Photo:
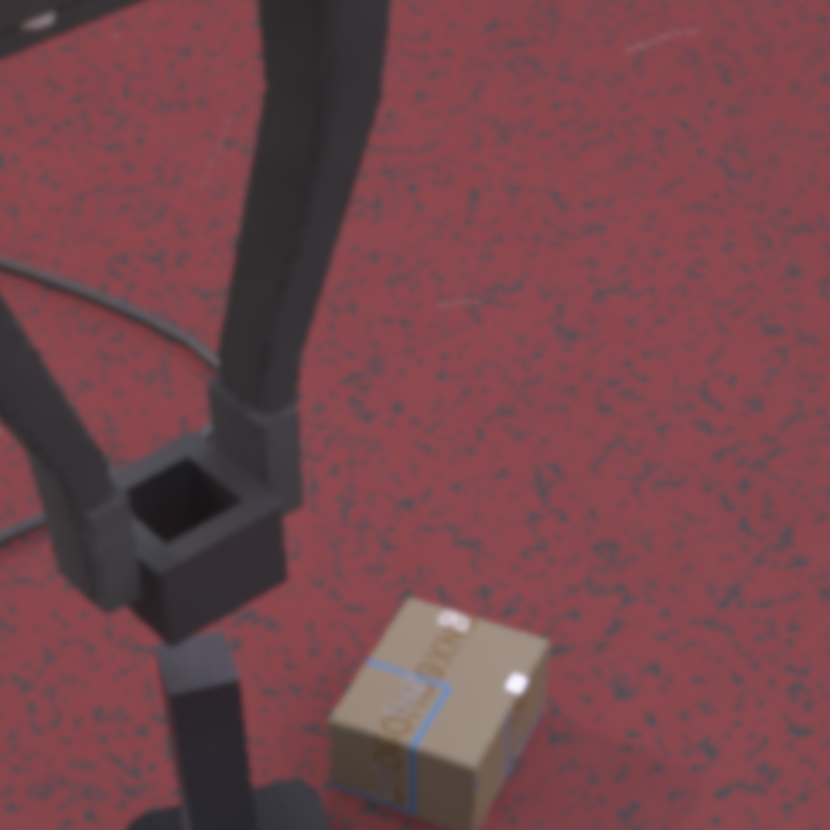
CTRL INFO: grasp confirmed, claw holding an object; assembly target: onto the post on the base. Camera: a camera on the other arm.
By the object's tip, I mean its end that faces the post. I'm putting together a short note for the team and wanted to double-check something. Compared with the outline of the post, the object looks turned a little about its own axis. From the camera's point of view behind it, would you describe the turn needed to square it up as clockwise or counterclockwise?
Clockwise
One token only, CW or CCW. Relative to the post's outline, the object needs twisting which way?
CW
